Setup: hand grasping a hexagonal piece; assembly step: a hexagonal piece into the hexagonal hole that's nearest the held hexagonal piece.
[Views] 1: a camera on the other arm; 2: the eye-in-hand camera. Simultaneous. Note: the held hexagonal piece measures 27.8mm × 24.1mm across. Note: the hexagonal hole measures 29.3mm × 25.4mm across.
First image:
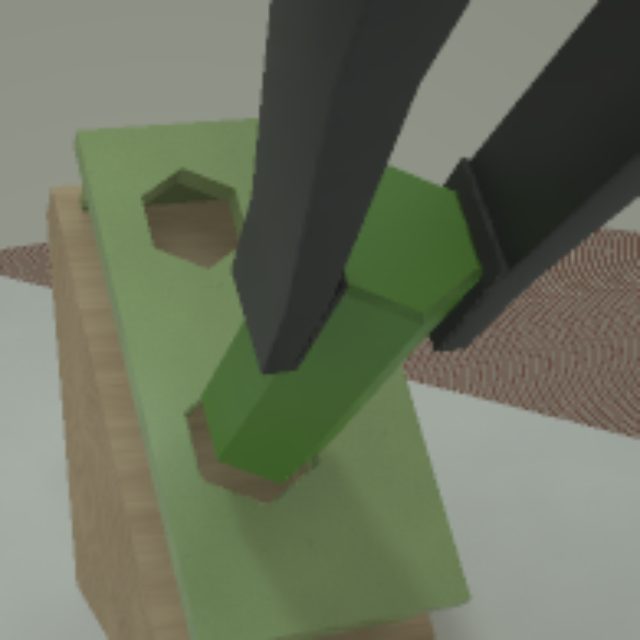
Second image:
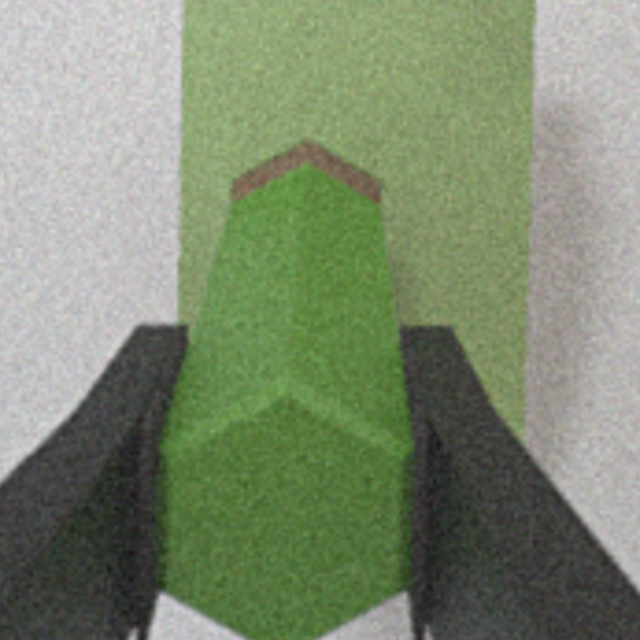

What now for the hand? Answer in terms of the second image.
It's lined up and straight, so guide it straight in.
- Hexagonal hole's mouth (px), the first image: (252, 437)
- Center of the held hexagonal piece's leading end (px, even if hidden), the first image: (263, 422)
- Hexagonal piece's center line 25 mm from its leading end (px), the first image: (302, 369)
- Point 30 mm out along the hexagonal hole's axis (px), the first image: (297, 376)
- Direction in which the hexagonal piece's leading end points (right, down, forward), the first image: [-0.21, 0.27, 0.94]
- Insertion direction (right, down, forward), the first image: [-0.21, 0.27, 0.94]
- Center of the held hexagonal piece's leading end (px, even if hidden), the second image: (305, 244)
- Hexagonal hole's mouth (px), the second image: (306, 226)
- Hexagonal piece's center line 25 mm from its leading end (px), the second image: (300, 313)
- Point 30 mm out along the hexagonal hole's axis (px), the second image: (300, 303)
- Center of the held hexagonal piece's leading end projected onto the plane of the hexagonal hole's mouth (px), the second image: (306, 226)
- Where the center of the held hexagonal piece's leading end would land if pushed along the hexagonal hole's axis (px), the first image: (252, 437)
